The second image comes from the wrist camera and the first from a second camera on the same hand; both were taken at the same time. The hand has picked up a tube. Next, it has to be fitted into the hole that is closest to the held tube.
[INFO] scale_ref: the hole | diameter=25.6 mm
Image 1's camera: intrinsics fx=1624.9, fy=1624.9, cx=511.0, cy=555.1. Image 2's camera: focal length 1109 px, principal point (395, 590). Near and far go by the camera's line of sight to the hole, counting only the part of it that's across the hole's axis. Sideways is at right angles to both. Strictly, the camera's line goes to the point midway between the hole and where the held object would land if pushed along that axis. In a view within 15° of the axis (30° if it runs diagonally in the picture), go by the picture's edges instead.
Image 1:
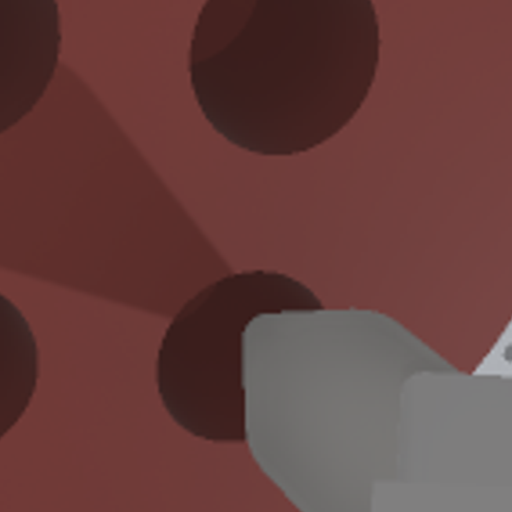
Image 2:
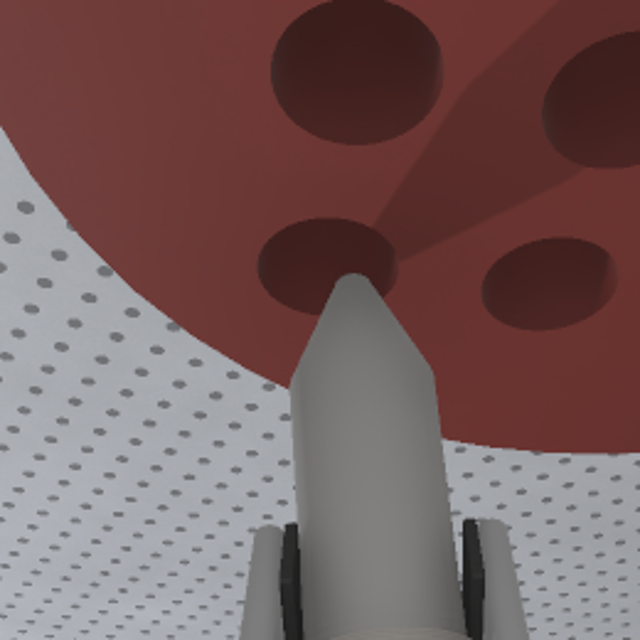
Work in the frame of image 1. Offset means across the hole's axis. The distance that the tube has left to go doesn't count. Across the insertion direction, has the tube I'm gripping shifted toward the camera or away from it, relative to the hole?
It has shifted toward the camera.

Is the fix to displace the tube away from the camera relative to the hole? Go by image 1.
Yes

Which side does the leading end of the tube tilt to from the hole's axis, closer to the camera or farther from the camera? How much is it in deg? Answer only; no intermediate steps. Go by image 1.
farther, 2°

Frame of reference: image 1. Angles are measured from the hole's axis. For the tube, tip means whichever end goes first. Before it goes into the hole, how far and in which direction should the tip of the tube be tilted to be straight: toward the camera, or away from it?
2° toward the camera
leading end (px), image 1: (264, 335)
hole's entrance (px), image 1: (246, 359)
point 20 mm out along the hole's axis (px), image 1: (309, 426)
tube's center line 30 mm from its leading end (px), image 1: (366, 429)
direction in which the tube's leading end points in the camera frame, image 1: [-0.52, -0.47, 0.71]
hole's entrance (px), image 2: (328, 269)
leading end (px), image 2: (352, 285)
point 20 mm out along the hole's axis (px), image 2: (330, 359)
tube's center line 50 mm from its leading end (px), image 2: (375, 527)
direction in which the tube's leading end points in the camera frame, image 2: [-0.09, -0.90, 0.43]
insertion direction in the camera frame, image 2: [-0.04, -0.90, 0.43]
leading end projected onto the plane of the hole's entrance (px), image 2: (352, 275)
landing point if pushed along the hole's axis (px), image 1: (257, 328)
